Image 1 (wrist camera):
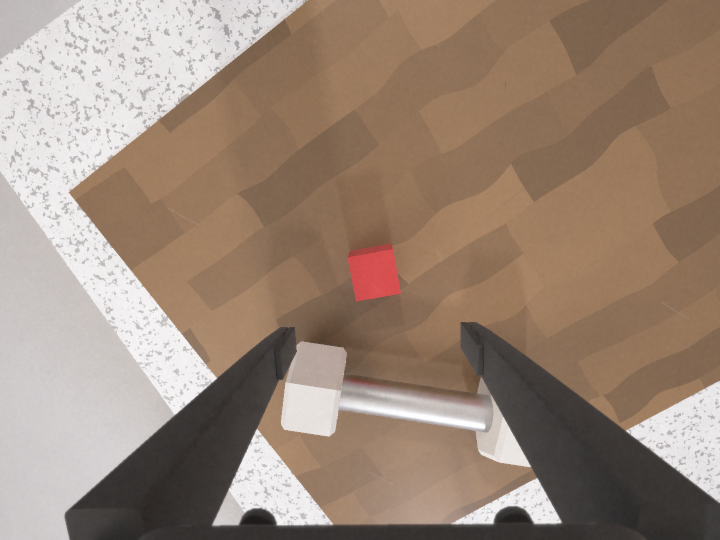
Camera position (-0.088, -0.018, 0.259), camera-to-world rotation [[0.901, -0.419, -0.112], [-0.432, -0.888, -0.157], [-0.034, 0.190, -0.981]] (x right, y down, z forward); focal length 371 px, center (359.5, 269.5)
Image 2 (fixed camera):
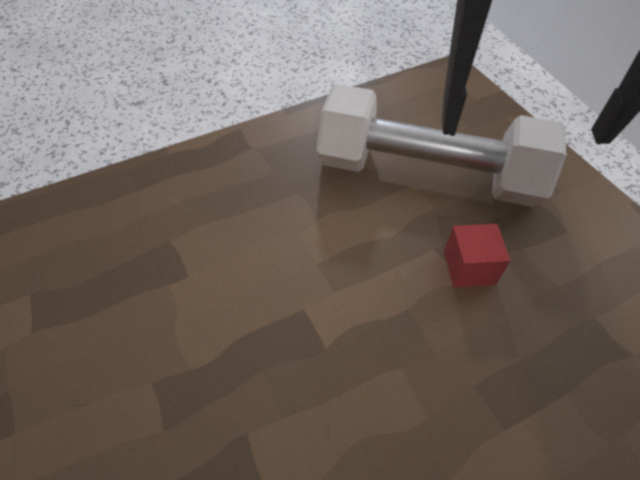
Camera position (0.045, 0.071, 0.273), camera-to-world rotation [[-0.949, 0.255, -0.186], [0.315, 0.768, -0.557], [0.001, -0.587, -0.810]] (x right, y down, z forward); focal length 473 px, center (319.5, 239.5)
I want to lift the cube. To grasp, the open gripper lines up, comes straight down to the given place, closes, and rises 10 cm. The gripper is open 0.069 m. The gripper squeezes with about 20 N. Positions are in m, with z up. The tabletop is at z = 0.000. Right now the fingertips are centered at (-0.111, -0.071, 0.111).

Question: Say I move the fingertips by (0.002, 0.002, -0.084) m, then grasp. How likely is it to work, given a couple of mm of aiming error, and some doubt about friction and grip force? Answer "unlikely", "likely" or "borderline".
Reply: borderline
